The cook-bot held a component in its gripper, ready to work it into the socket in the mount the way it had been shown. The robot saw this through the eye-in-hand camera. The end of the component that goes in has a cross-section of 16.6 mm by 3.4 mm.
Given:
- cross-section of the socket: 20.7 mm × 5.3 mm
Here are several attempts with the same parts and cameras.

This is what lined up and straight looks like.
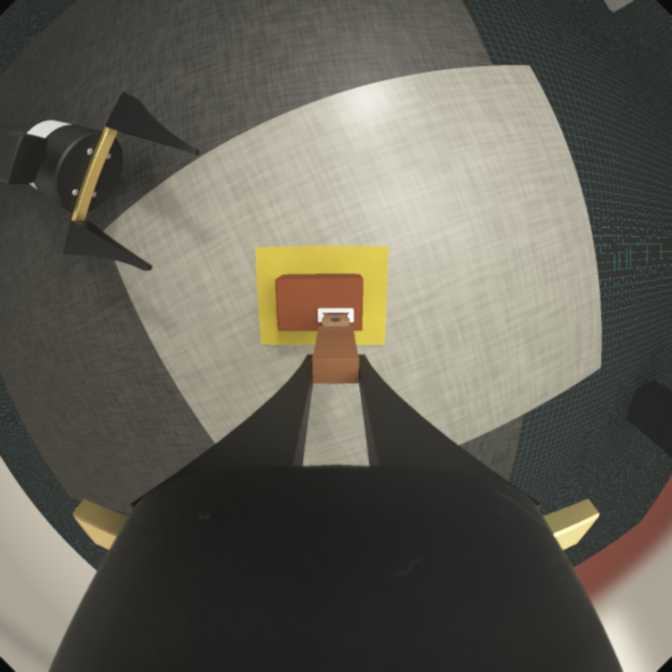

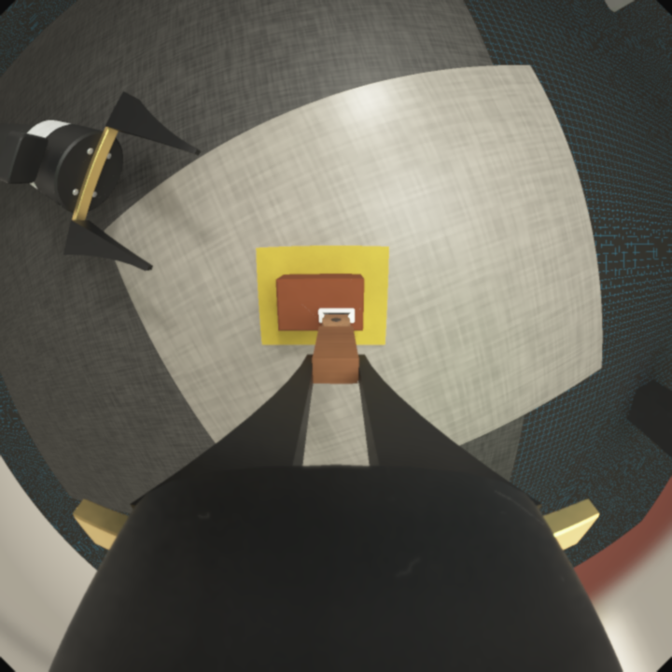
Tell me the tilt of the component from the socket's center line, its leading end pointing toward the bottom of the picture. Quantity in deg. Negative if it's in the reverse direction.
0.0
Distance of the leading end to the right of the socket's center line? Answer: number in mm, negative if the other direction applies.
-0.2
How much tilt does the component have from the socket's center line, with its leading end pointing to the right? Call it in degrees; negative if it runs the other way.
0.1
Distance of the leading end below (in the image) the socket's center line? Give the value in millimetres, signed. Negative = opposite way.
0.0
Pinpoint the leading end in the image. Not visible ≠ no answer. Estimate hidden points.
(336, 316)
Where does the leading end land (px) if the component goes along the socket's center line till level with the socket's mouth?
(336, 315)

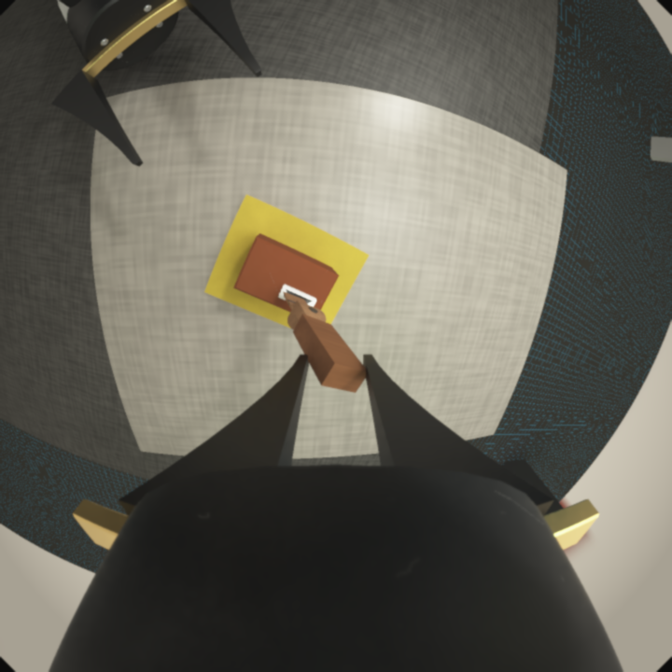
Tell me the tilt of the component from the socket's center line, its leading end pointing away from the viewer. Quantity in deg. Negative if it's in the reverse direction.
-8.5
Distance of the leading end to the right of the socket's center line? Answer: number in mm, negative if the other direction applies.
-3.4
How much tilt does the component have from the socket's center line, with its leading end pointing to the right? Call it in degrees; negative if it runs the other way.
-11.3
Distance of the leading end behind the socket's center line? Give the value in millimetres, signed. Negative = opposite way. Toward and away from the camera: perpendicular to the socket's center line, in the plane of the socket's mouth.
-2.3
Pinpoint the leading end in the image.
(292, 297)
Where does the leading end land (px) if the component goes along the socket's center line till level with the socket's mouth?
(292, 296)

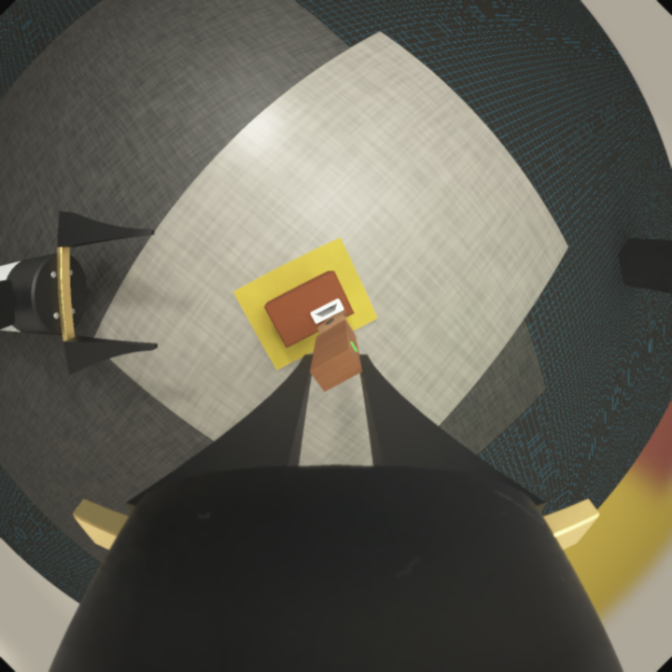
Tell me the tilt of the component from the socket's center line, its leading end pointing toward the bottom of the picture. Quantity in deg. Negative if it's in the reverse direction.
-4.9
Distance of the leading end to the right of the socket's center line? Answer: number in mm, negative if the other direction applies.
2.4
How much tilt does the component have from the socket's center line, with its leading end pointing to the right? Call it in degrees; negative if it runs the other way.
9.3
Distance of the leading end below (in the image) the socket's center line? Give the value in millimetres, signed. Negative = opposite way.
-0.3
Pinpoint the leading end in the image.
(336, 316)
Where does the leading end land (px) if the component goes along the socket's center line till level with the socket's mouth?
(330, 310)
